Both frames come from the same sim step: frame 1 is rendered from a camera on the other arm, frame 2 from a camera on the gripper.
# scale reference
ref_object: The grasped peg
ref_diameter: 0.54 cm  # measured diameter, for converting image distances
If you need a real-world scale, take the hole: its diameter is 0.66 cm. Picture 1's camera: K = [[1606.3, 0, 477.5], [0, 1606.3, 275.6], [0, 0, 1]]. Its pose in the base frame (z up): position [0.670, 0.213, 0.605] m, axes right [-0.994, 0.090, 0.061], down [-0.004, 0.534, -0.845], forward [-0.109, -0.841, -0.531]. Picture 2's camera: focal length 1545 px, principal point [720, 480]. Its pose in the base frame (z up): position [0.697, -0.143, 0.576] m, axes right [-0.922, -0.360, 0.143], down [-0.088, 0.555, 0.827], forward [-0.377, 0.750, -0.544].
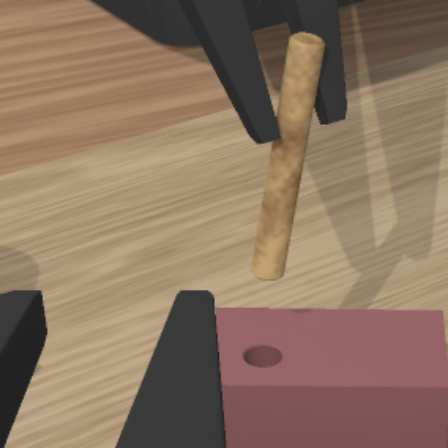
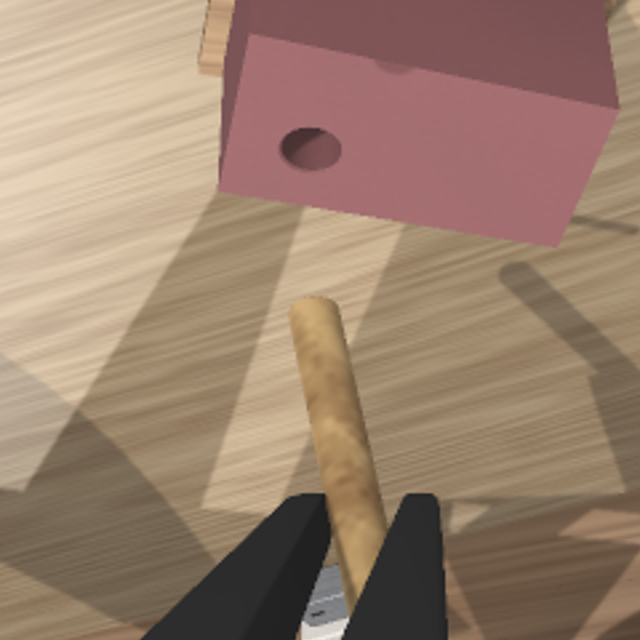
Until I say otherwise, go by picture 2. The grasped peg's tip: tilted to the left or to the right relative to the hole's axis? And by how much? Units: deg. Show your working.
Tip at [313, 309]
30 mm back along its center line: [362, 540]
If it were straight, that would be at [313, 544]
The difference has a component of 49.1 px to the right
At about 10.47 px/mm, that's 49.1 / 10.47 = 4.7 mm
Its back end leans asin(4.7 / 30) = 9° that way, so its tip points to the left
=> 9° left
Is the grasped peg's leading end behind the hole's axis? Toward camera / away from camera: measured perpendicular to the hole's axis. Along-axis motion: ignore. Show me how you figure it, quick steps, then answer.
Picture 2: tip at [313, 309], hole at [311, 151]
Picture 1: tip at [267, 273], hole at [263, 355]
Let g be the gap along the axis, d the offset away from picture 2's camera, and s the offset to the right in picture 2
s ≈ 0.2 mm
In picture 2 it looks 16.9 mm out along the axis: 0.7 g + 0.72 d = 16.9
In picture 1 it looks 13.3 mm out along the axis: 0.82 g - 0.57 d + 0.07 s = 13.3
Solving: g = 19.4 mm, d = 4.6 mm
=> Yes
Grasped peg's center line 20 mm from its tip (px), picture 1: [285, 166]
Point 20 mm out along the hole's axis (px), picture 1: [262, 256]
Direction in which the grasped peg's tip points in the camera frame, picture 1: [-0.21, 0.85, 0.48]
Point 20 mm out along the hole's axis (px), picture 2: [311, 285]
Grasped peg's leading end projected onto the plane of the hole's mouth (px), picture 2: [313, 180]
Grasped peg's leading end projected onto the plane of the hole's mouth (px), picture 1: [268, 370]
